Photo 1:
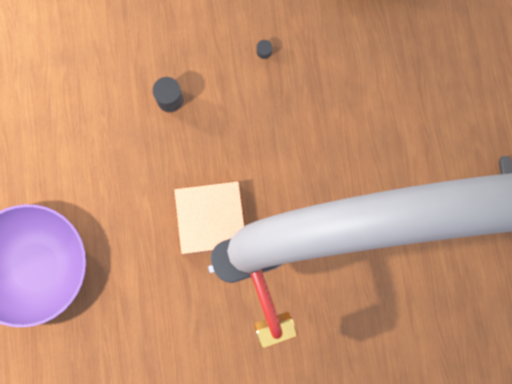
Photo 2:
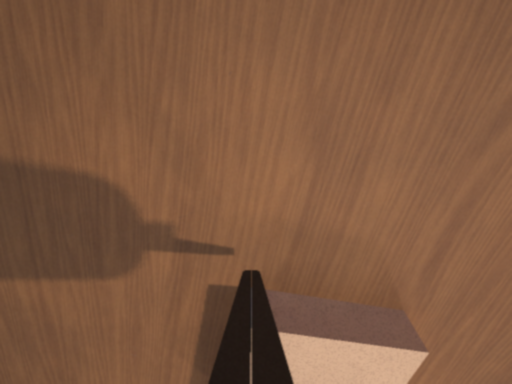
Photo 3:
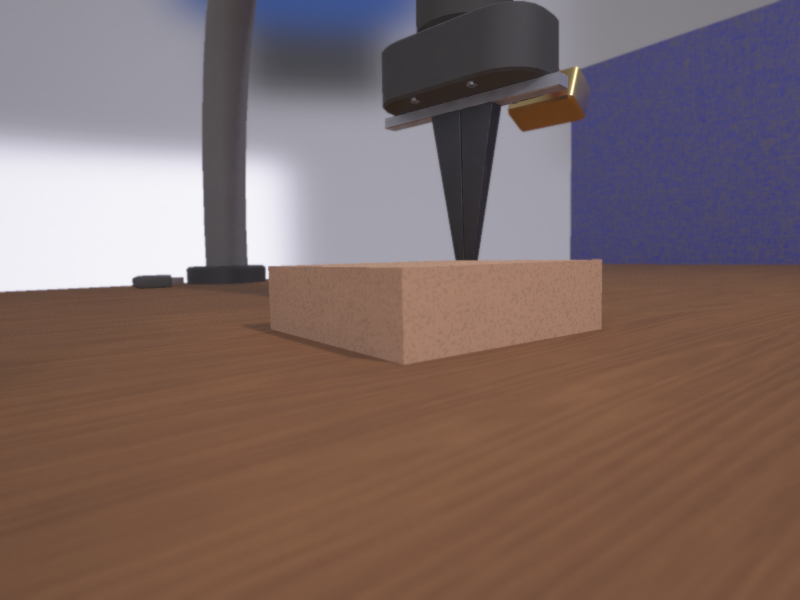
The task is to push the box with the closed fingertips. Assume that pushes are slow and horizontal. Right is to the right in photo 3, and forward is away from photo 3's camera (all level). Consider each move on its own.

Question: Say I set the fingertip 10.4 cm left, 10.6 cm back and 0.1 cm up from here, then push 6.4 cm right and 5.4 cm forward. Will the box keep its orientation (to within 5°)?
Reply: No.

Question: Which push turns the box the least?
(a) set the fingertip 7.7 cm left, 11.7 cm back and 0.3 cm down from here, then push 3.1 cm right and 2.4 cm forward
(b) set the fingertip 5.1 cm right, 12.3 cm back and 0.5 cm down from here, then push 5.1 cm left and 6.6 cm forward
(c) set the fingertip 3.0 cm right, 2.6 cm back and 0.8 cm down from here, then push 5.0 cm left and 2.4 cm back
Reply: (a)

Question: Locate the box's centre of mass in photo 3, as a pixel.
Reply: (427, 296)

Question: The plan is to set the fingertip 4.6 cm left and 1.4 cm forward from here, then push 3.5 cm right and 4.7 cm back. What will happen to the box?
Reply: It slides, and turns clockwise by about 15° (seen from above).

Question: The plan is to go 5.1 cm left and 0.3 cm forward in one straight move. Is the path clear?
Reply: Yes

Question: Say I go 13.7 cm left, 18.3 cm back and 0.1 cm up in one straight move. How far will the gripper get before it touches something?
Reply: About 1.9 cm
